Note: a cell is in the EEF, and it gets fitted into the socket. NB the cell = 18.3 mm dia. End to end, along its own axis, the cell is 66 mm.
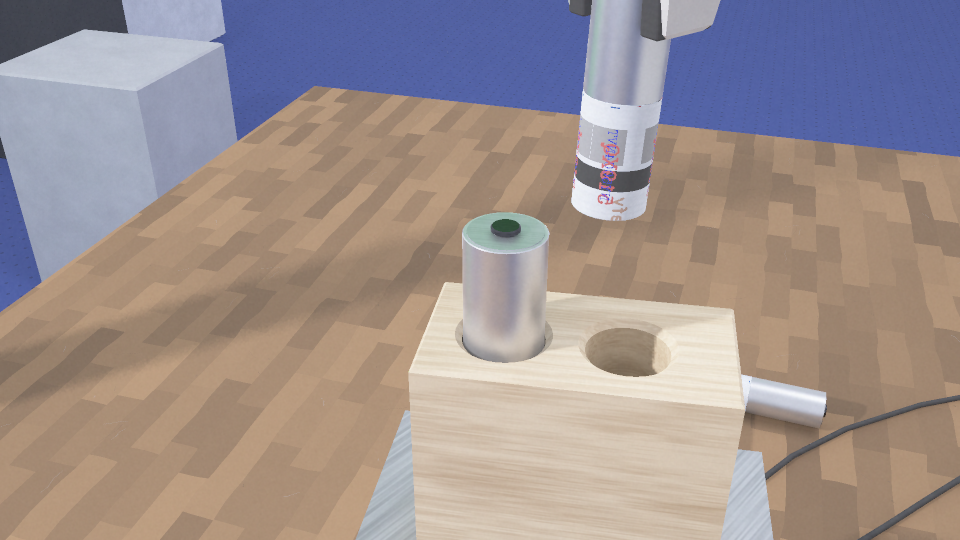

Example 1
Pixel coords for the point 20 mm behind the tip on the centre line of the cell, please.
[618, 128]
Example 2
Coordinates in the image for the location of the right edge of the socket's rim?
[672, 350]
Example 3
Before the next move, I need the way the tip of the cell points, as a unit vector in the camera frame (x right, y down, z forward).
[-0.04, 0.87, 0.50]
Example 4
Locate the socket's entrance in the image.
[628, 346]
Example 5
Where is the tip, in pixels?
[608, 205]
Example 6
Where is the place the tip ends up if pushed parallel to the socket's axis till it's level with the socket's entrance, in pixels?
[603, 259]
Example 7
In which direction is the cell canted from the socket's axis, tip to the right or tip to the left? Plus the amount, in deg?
2° left
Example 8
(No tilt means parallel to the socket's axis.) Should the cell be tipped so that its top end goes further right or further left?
left
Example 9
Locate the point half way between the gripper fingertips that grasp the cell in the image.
[637, 19]
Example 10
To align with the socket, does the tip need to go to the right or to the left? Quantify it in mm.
8 mm right
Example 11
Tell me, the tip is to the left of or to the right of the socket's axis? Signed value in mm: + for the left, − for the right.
8
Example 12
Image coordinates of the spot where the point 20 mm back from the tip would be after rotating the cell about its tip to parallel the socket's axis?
[614, 129]
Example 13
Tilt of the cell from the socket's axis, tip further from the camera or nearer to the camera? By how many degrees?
1° nearer
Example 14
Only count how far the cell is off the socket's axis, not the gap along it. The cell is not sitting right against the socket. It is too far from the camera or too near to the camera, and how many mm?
Too far from the camera, by 37 mm.
